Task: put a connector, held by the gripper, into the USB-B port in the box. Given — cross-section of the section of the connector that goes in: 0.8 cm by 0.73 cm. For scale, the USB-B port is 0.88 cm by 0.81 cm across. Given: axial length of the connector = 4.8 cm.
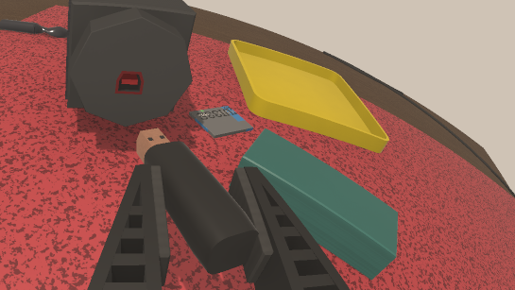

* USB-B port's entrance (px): [130, 82]
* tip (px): [148, 139]
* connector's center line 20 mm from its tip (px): [177, 176]
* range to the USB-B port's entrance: 13.8 cm
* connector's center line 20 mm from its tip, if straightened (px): [161, 186]
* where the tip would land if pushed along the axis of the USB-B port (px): [130, 77]
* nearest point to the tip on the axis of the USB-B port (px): [147, 145]
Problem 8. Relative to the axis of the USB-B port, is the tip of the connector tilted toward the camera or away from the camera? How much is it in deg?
4.7° away
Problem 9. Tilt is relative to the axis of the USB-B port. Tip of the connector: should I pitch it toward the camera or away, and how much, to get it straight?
Toward, 4.7°
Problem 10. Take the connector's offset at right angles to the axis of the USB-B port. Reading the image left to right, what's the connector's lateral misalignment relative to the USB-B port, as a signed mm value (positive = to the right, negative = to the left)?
+0.9 mm
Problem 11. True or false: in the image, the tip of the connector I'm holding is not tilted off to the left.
False
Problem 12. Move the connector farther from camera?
Yes
